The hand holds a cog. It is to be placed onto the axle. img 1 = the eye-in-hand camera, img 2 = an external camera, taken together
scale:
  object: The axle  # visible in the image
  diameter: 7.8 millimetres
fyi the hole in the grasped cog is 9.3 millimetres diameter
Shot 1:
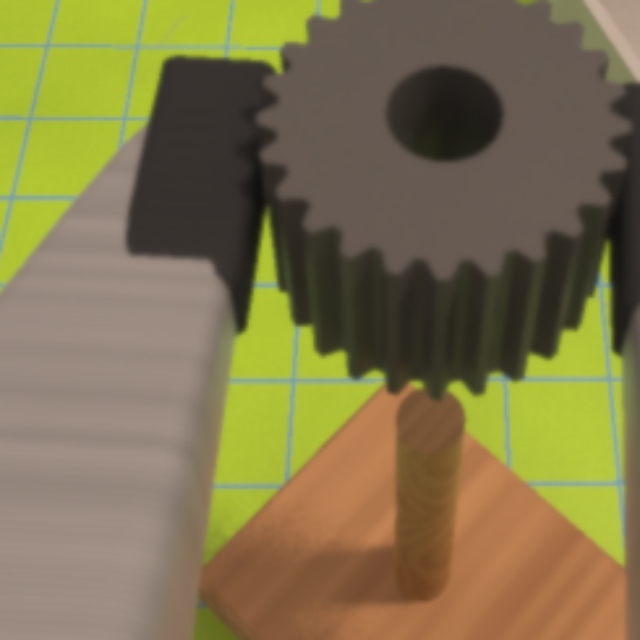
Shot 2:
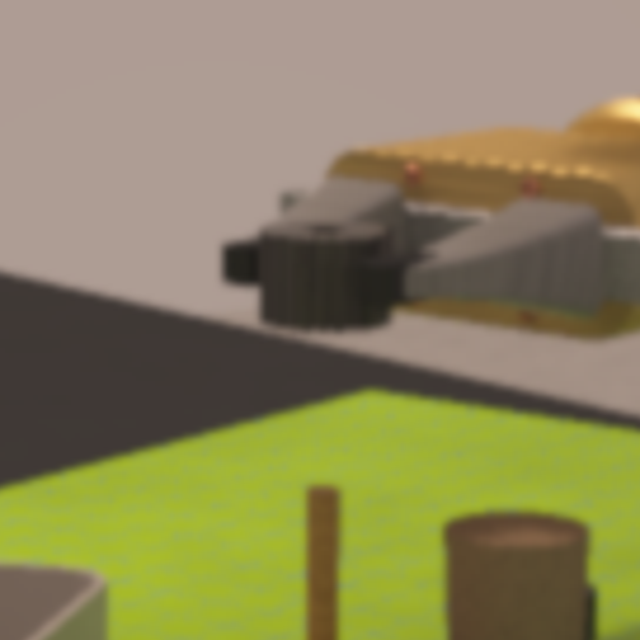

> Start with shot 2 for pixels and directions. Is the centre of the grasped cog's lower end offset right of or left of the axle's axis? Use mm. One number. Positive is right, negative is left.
+0.2

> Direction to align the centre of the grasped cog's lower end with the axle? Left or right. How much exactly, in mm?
left, 0.2 mm

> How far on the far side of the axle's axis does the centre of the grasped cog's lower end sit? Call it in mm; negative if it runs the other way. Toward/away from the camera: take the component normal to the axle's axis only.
-0.1
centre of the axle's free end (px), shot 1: (430, 419)
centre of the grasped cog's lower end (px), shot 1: (437, 245)
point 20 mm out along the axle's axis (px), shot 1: (435, 336)
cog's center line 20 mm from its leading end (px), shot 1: (444, 116)
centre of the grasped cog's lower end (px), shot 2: (325, 321)
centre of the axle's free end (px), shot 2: (323, 488)
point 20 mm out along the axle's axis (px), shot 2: (323, 400)
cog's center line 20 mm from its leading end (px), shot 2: (325, 231)
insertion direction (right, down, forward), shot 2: [0.00, 0.98, 0.22]
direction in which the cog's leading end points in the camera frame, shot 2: [0.00, 0.98, 0.22]
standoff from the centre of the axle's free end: 37.8 mm
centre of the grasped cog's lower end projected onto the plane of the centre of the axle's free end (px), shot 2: (323, 489)
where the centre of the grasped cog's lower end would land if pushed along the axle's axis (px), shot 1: (428, 419)

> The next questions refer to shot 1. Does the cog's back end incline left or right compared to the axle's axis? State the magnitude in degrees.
0°
